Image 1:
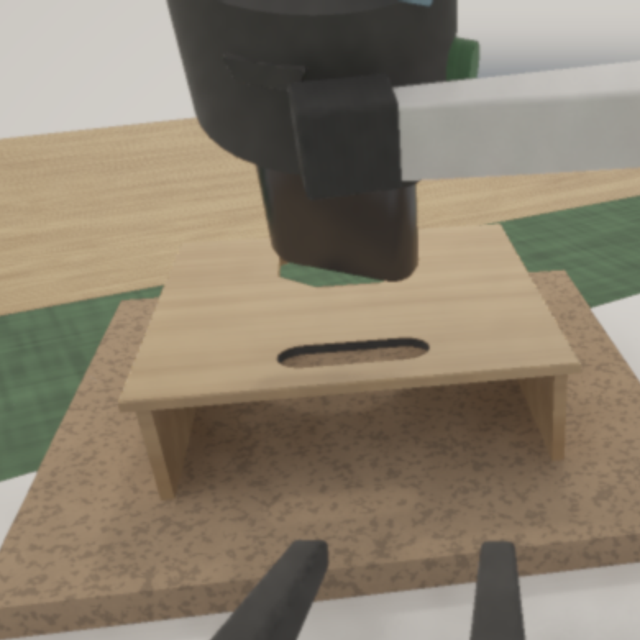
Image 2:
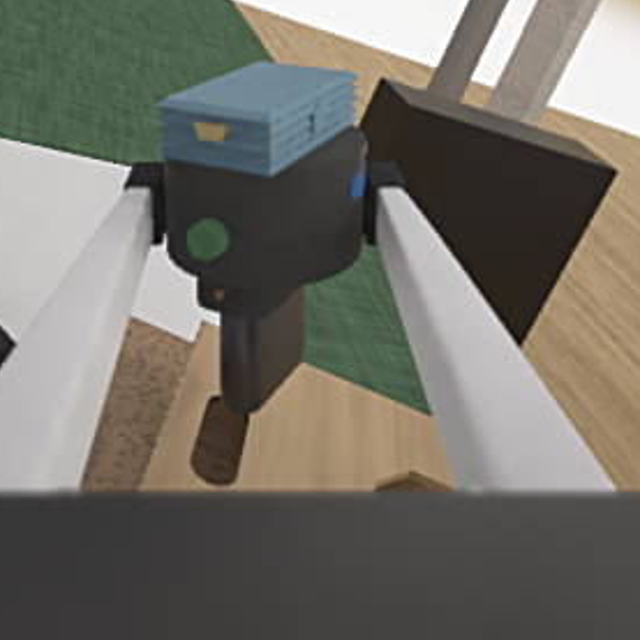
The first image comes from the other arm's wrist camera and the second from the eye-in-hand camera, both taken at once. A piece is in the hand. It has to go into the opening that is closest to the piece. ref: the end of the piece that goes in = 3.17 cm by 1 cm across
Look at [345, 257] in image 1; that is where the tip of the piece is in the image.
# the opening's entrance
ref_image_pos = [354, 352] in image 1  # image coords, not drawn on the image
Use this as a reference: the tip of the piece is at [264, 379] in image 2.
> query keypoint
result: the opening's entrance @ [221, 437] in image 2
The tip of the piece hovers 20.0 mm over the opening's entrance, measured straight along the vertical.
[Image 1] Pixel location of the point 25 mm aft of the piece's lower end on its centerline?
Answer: [333, 152]

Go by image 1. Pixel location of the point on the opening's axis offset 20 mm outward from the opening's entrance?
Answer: [343, 263]

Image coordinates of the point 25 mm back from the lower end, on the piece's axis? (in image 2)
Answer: [264, 285]

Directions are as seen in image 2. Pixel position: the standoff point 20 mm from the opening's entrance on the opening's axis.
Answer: [250, 372]

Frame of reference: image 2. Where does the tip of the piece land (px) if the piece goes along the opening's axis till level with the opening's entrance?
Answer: [234, 444]

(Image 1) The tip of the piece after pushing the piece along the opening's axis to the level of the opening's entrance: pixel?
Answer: [355, 345]

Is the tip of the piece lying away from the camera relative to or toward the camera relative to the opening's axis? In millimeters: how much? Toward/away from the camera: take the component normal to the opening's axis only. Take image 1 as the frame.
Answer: 3.6 mm away

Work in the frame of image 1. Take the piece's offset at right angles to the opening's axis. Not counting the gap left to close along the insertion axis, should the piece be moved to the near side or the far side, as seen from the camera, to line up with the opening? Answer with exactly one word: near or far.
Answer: near

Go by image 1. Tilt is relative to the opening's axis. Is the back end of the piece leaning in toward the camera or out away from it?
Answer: toward

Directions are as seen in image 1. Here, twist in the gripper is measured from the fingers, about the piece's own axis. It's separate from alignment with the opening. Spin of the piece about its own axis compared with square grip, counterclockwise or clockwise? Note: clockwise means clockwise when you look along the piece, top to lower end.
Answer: Clockwise

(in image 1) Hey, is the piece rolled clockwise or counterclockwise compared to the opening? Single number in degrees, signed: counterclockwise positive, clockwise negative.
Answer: -21.3

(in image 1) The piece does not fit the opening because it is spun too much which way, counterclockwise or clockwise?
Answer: clockwise

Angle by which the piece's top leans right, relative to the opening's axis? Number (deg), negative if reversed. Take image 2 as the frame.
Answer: -21.5

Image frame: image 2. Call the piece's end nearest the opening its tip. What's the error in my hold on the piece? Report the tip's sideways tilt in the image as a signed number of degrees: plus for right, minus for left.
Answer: 21.5°
